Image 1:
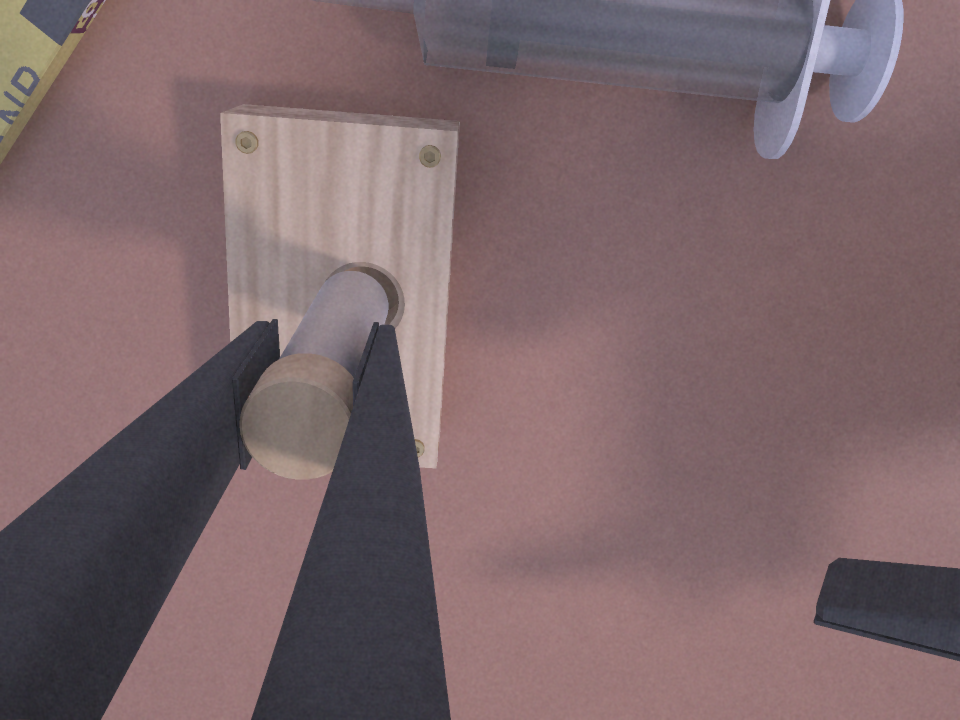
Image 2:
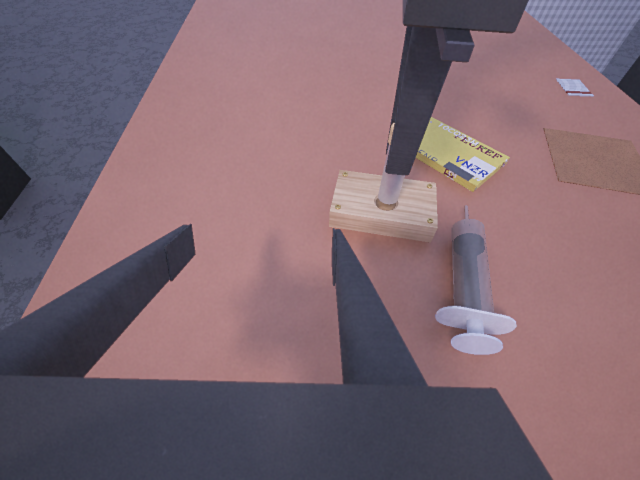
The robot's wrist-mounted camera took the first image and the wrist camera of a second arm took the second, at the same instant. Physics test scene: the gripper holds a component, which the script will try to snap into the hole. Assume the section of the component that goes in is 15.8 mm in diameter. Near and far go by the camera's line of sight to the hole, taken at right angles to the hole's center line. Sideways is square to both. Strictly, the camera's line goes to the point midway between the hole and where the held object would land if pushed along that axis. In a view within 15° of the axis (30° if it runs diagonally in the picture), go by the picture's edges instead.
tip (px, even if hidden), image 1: (353, 303)
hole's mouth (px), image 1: (362, 302)
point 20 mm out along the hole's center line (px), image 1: (349, 334)
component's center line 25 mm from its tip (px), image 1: (335, 344)
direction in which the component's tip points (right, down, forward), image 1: [0.00, -0.39, 0.92]
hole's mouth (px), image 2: (386, 201)
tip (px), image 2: (387, 197)
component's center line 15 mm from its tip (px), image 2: (391, 183)
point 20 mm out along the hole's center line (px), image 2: (390, 182)
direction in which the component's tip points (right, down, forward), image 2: [-0.01, 0.60, 0.80]
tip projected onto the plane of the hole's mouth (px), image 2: (387, 200)
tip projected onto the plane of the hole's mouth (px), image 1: (355, 299)
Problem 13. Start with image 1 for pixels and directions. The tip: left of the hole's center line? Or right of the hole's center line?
left
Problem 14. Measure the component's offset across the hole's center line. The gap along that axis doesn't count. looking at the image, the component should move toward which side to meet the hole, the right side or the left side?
the right side
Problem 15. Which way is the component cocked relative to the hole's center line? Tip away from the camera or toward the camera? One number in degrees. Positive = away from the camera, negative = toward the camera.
0
